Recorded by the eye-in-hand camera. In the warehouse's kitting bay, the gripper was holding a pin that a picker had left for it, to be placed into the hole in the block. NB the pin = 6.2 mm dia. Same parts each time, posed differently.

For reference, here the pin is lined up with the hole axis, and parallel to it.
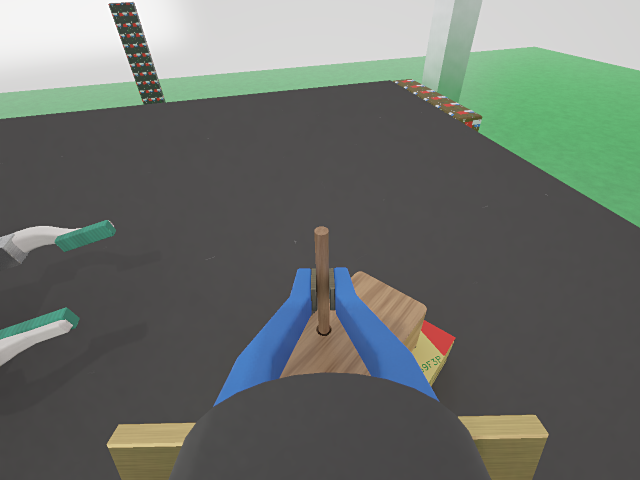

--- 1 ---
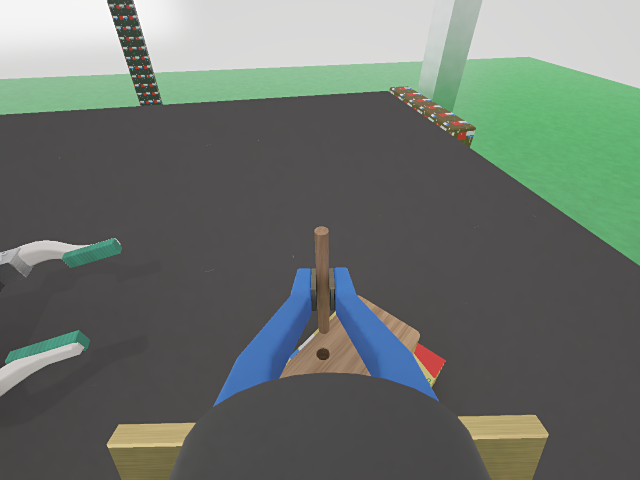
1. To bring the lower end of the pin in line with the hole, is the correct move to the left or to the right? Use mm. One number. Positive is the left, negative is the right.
-0.2
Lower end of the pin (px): (324, 329)
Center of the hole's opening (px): (323, 353)
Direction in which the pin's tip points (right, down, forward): [0.02, 0.77, 0.64]
